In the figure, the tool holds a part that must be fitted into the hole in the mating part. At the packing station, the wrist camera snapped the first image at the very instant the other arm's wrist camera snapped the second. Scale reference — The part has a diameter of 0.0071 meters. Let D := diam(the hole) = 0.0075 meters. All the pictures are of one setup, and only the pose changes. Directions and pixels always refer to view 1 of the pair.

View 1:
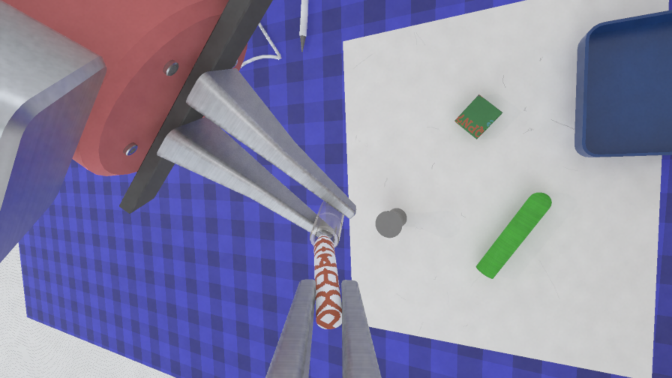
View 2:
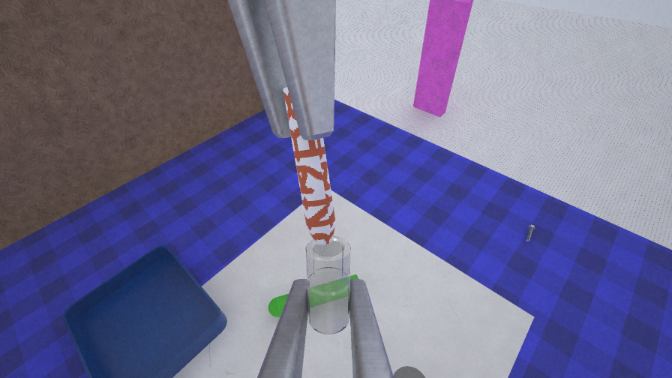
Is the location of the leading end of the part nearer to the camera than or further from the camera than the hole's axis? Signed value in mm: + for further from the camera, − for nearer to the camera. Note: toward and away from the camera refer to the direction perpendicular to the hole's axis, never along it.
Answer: -1.3

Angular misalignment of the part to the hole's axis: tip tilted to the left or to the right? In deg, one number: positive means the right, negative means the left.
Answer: -11.6

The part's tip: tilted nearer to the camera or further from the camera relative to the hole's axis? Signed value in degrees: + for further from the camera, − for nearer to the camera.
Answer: 3.5

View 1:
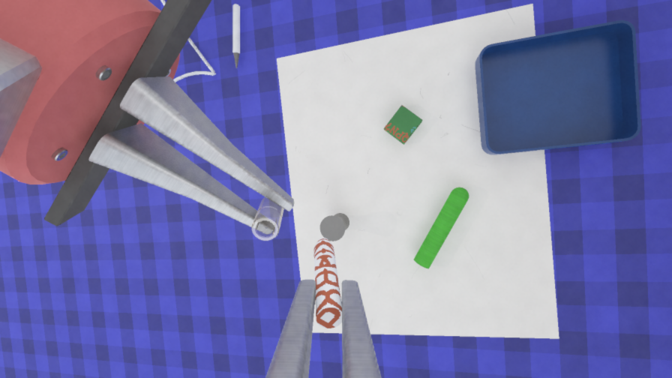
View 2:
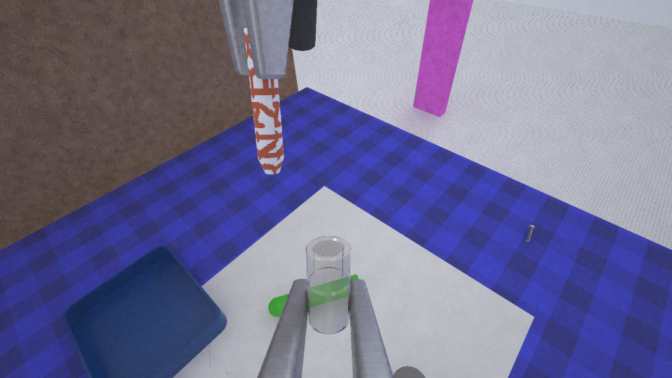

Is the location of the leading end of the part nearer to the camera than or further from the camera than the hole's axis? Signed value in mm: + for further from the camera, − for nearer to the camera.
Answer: -5.3

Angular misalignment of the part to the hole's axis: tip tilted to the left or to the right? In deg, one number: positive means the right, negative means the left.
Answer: -1.0

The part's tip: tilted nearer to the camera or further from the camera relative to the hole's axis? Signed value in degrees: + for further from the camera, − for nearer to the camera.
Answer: 0.4

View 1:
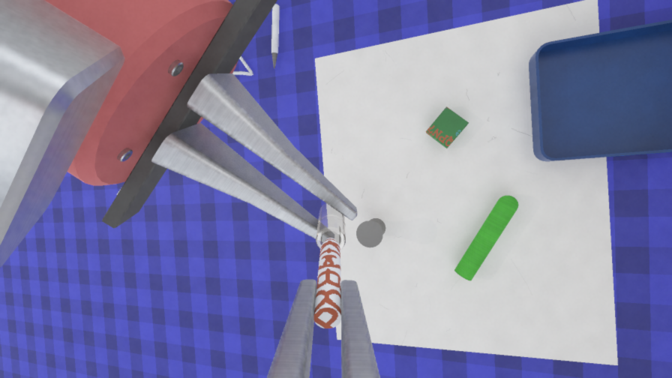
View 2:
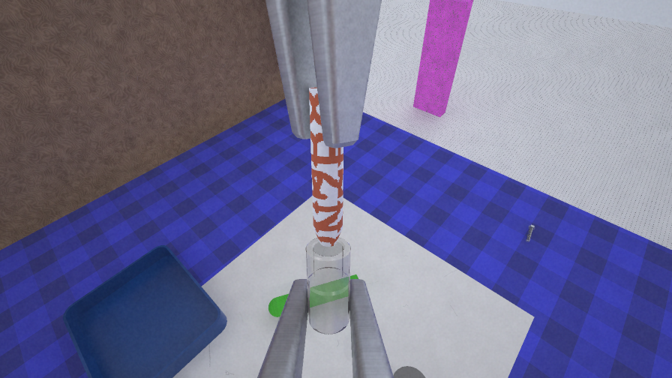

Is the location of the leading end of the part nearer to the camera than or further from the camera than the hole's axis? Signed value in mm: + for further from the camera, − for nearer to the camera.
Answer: 0.0

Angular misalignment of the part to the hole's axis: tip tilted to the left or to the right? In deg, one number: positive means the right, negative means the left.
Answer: 0.0

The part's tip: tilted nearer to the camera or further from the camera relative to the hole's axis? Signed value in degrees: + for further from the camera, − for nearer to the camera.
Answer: 0.0

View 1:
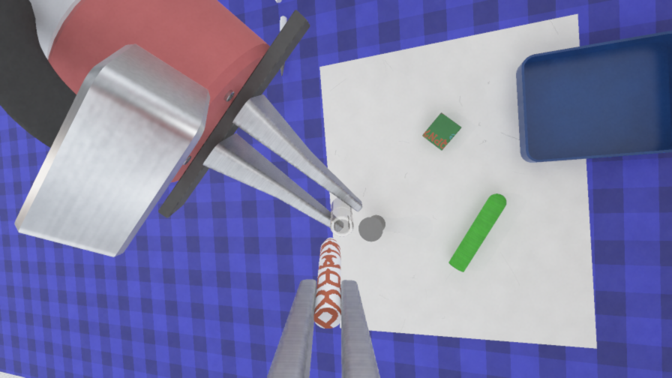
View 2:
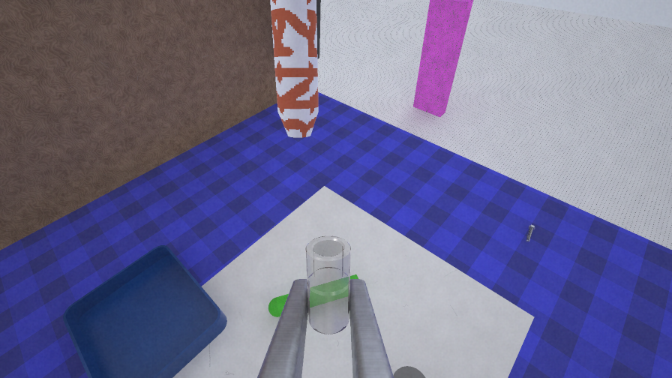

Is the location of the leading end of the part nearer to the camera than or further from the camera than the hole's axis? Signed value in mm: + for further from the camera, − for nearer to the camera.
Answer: -9.9

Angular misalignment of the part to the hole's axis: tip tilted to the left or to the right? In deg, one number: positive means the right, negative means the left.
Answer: 0.1

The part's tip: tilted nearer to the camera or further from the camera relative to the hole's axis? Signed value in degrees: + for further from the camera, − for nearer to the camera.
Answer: 0.0

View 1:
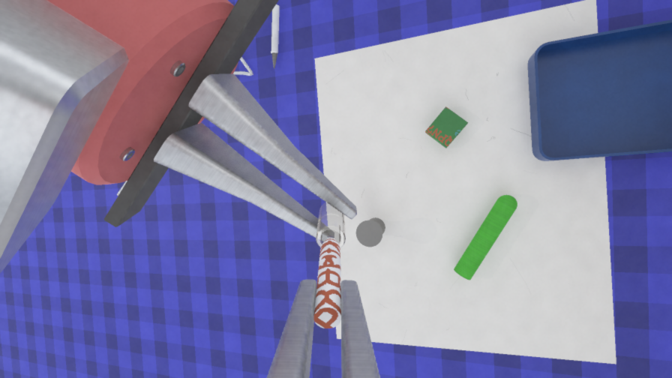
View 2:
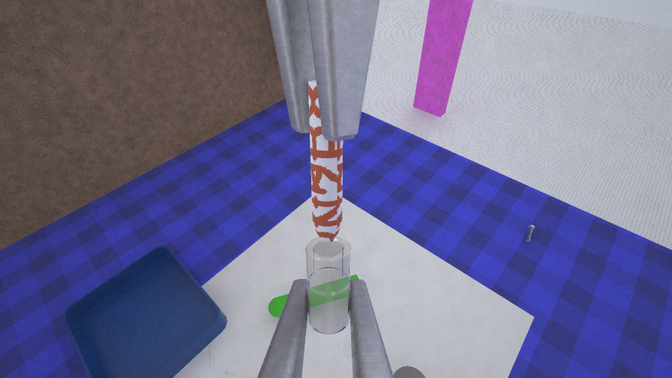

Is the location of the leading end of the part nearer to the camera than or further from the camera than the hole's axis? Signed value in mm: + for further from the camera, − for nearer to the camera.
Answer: -0.1

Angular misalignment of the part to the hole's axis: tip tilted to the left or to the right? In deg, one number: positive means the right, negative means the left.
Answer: 0.0

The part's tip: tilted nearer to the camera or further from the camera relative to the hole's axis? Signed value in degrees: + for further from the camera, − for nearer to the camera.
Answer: 0.0

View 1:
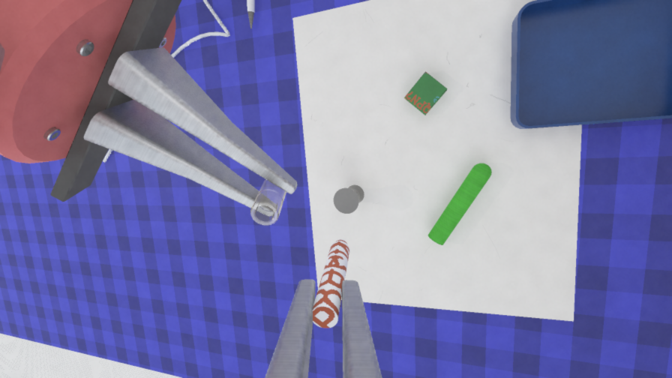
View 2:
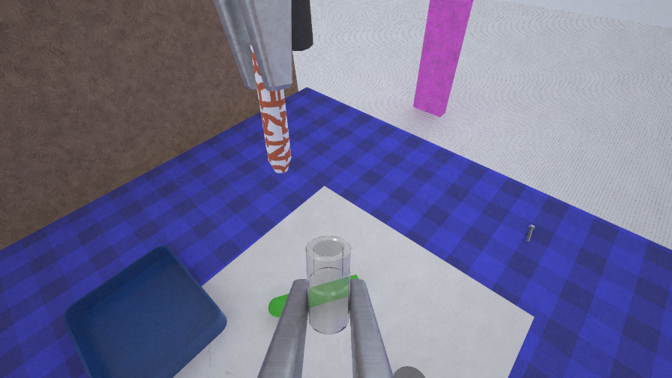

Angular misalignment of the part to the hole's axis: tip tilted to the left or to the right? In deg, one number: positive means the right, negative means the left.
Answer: 8.9

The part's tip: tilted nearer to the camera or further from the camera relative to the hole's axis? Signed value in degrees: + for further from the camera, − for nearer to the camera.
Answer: 6.3
